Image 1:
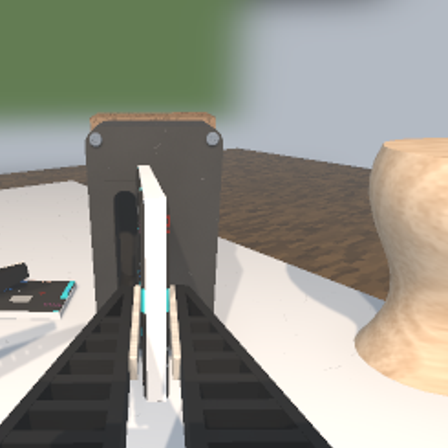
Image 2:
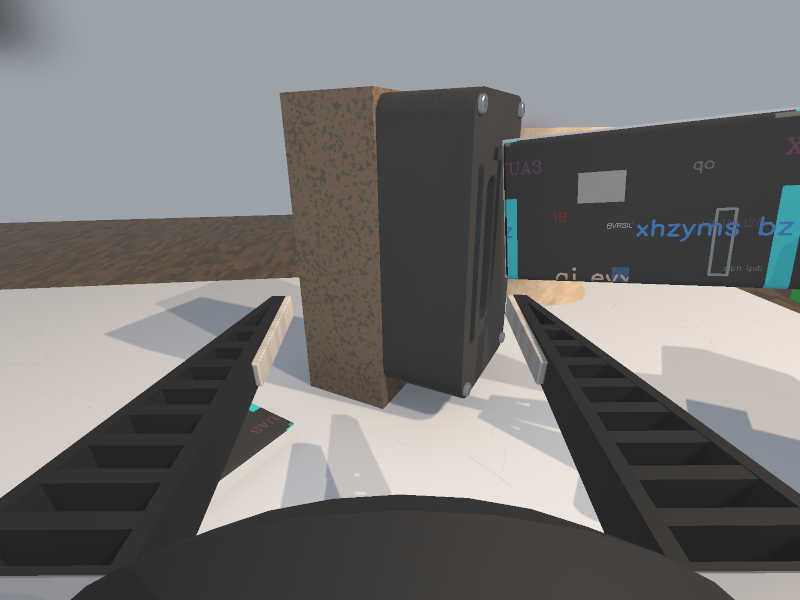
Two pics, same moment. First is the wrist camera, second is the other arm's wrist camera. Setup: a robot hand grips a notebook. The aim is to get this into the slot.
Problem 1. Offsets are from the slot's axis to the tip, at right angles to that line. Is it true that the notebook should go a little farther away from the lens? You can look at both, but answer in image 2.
No
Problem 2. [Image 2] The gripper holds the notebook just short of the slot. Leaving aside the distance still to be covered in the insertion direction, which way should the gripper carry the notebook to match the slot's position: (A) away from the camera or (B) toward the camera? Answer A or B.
B
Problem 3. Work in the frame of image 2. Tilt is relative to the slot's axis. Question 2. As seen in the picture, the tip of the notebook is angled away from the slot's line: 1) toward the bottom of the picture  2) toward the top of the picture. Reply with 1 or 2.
1
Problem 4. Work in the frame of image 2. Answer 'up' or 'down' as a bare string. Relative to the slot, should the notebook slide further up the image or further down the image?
down
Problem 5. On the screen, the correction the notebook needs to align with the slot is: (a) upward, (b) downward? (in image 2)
(b) downward
